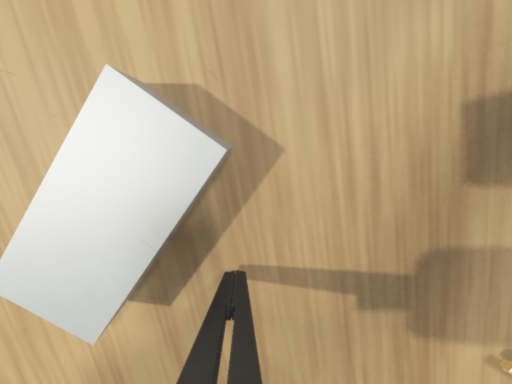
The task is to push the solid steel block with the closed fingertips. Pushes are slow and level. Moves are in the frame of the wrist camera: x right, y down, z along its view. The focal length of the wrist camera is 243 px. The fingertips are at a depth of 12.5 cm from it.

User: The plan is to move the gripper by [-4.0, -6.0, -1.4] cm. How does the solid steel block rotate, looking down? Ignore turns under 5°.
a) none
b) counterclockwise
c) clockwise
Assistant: b

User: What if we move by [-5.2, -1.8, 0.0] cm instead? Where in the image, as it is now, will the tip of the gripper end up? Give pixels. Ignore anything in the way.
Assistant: [134, 240]
